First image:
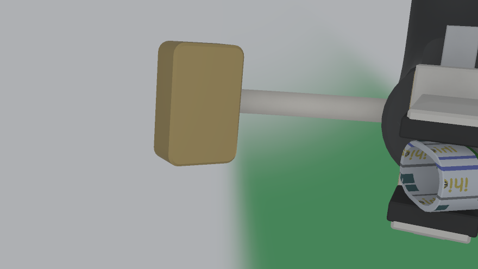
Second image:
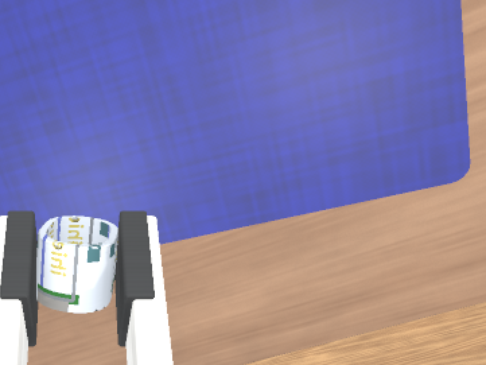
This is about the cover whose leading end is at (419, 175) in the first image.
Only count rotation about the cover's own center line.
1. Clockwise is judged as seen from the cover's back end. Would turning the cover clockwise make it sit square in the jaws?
yes
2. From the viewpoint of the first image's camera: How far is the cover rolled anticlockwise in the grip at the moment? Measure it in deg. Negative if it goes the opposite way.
-11
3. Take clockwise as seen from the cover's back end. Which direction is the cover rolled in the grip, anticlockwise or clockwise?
anticlockwise
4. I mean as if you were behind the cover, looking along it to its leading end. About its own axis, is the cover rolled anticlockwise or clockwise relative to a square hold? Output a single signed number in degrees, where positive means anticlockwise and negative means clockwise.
11
